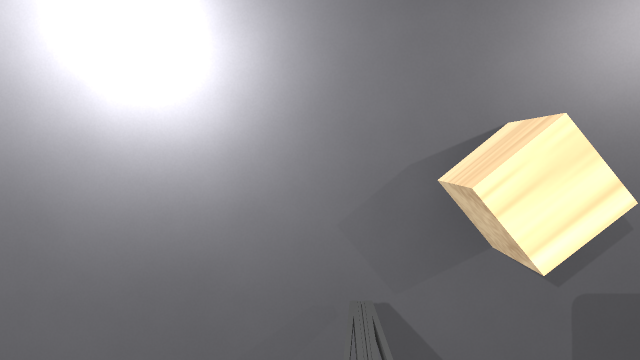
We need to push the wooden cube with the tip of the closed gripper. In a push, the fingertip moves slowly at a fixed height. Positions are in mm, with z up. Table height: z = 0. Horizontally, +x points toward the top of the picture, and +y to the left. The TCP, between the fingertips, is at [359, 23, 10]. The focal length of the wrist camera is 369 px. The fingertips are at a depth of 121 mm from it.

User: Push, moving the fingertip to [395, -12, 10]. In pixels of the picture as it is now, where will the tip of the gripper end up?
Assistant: [472, 197]

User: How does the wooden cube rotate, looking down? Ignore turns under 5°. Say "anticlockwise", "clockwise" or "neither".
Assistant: clockwise
